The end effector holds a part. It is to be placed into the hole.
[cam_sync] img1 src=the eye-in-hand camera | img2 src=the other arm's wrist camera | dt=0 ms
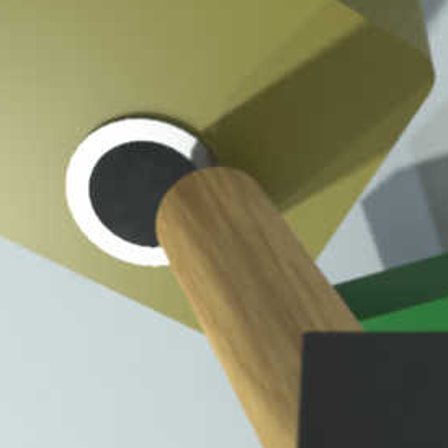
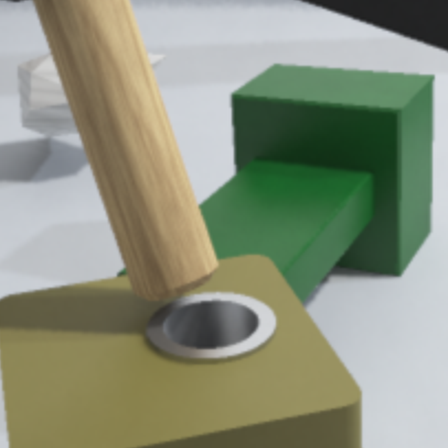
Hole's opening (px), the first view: (147,195)
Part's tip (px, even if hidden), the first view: (209,215)
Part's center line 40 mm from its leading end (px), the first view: (294,355)
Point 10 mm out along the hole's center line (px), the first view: (138,226)
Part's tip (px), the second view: (178,287)
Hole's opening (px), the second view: (211,323)
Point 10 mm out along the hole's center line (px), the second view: (207,277)
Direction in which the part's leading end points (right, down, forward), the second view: [0.31, 0.94, 0.11]
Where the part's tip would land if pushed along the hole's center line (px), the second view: (180,305)
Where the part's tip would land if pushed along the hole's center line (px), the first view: (212,203)
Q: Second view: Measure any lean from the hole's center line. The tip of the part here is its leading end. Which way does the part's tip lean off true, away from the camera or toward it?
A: Toward
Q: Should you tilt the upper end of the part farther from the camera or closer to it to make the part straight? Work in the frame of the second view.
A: closer
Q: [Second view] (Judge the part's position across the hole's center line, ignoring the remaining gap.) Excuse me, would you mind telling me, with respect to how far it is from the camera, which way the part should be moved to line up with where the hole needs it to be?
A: Nearer the camera
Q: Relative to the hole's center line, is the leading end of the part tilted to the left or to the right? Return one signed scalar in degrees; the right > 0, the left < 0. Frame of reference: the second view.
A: 14
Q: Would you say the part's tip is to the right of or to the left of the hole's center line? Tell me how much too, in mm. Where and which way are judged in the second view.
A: Left, 6 mm
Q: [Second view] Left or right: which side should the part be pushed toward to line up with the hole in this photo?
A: right
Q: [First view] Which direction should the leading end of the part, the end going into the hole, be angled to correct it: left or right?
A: right
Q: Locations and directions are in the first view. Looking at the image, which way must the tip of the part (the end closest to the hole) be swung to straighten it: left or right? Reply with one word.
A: right
